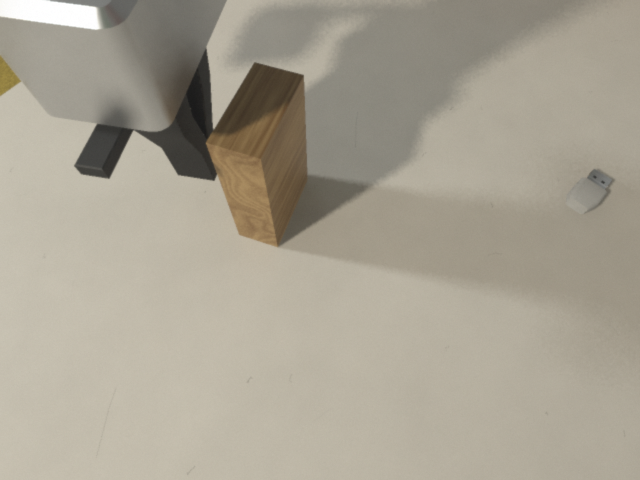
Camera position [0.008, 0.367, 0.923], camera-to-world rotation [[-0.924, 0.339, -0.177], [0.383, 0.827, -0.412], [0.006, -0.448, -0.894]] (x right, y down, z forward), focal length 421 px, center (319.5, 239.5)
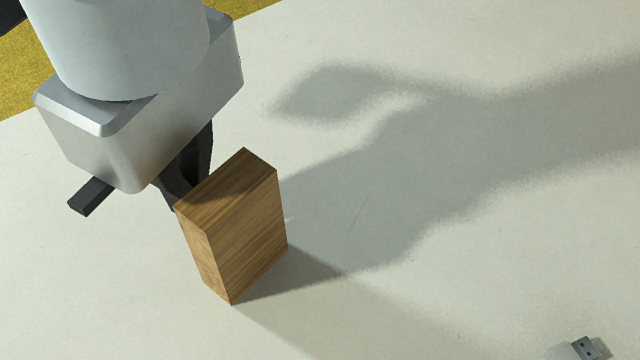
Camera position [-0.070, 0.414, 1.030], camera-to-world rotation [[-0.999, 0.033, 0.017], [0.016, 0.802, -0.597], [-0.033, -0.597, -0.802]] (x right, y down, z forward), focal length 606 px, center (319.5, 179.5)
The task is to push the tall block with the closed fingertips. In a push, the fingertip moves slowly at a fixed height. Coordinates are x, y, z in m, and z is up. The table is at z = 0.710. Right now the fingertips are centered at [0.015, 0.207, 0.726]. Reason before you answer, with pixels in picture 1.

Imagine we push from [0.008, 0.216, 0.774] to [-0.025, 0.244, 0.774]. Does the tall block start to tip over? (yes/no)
Center of mass: [267, 165]
Path: [194, 115] to [280, 138]
The push is 0.064 m up, and the edge of the base is 0.012 m past the center of mass.
Tipping takes table friction over about 0.2, and most tables have more.
Answer: yes
